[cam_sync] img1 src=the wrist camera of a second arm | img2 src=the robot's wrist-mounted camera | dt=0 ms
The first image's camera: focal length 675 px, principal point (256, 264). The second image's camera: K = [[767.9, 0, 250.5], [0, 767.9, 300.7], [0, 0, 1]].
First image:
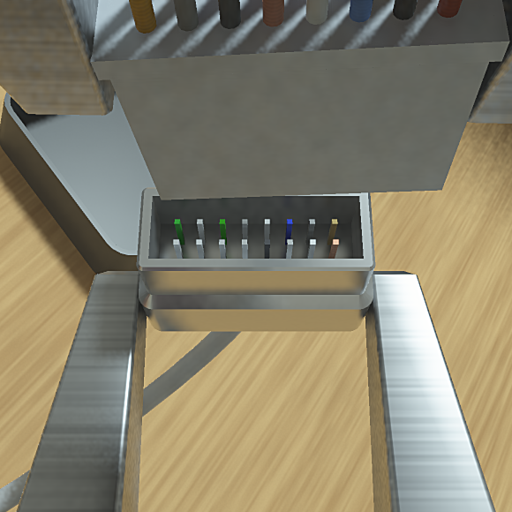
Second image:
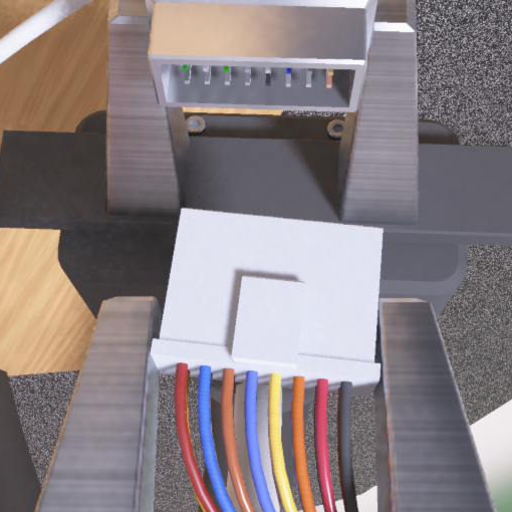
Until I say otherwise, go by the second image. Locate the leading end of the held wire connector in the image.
(281, 230)

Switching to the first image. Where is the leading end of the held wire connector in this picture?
(298, 158)

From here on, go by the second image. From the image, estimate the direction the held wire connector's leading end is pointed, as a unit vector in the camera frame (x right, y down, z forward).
[0.12, -0.93, 0.35]

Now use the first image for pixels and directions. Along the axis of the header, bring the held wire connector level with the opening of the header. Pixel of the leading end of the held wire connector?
(288, 247)

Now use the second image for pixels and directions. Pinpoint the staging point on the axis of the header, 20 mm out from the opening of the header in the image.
(250, 209)

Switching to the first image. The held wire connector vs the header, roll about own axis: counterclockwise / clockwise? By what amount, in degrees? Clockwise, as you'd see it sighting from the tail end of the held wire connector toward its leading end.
0.0 deg

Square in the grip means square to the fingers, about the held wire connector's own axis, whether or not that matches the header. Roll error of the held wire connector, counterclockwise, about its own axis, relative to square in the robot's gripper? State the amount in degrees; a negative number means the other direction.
0.0

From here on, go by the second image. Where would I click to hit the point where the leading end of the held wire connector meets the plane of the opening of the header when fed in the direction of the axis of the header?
(285, 99)

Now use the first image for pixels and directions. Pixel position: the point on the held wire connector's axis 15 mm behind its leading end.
(295, 57)

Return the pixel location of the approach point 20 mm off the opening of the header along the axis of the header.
(256, 142)

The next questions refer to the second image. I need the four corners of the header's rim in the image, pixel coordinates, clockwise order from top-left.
(158, 64), (355, 69), (349, 107), (166, 102)

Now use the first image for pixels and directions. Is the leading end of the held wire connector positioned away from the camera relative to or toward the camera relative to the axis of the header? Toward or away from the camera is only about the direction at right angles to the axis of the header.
Toward

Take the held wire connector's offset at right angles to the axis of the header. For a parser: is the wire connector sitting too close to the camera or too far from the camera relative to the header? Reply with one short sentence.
It is too close to the camera.

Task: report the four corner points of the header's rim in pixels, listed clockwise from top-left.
(152, 196), (359, 196), (363, 258), (148, 258)

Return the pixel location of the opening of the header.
(256, 226)

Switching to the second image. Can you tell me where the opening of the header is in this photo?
(257, 86)

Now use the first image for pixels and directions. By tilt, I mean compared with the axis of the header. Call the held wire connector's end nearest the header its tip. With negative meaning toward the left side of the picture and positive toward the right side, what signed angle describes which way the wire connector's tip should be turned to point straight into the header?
-4.2°

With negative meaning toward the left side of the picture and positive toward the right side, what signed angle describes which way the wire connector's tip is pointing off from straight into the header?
+4.2°
